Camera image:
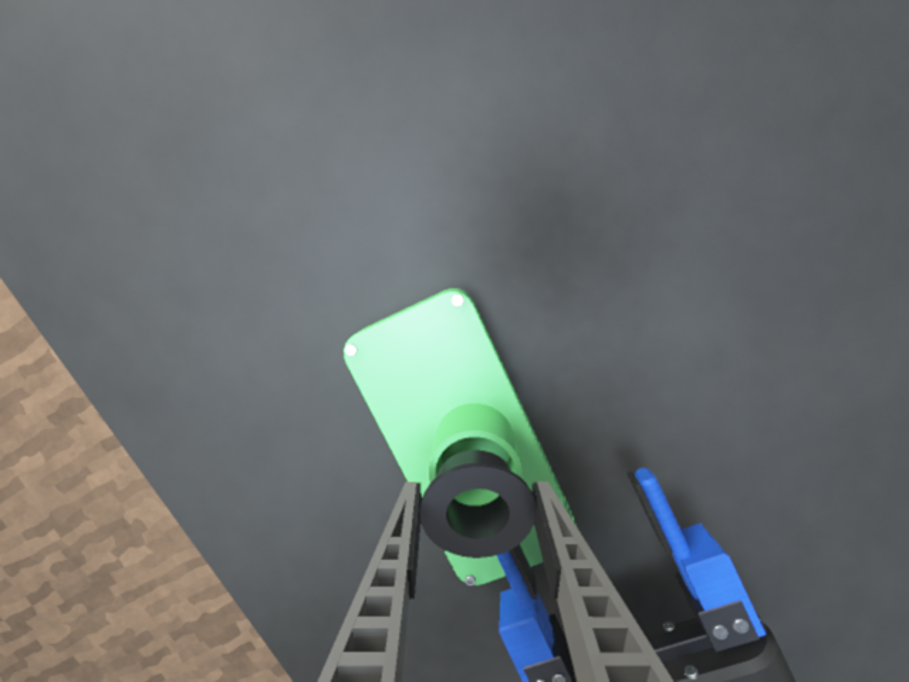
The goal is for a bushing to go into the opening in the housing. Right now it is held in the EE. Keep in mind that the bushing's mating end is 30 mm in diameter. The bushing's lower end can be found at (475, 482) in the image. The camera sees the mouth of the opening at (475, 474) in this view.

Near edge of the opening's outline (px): (474, 436)
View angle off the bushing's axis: 40 deg
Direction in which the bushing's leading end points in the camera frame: [0.01, -0.35, 0.94]
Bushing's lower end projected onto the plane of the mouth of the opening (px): (475, 475)

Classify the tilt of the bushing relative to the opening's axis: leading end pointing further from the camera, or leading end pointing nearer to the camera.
Nearer

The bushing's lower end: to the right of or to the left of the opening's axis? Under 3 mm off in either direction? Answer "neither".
neither

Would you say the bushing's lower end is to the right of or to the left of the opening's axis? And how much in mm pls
0 mm

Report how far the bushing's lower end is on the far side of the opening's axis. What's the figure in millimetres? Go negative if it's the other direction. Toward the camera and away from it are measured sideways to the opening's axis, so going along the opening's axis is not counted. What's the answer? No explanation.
0
